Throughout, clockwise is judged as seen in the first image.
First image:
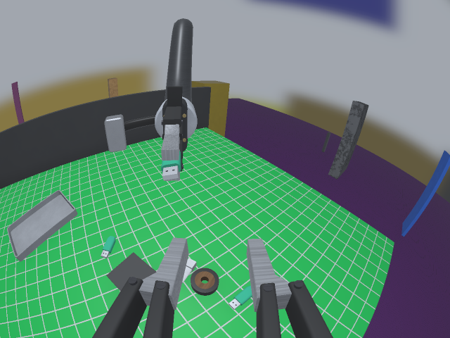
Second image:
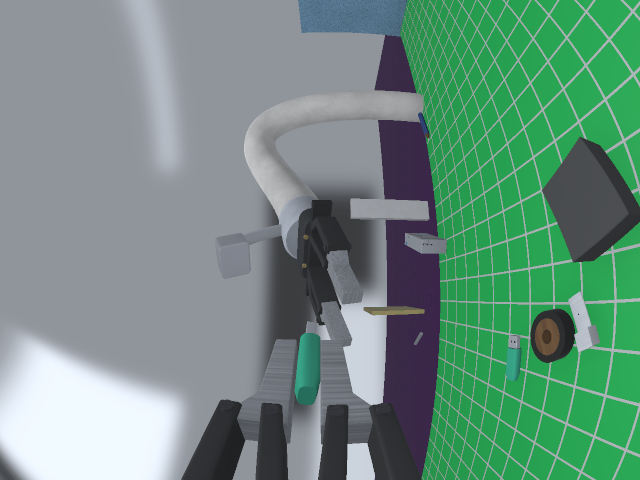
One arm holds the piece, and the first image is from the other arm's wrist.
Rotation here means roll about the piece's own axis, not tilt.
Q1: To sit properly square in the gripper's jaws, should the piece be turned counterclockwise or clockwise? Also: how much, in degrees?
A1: Clockwise, 8°
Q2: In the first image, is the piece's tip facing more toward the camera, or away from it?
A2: Toward
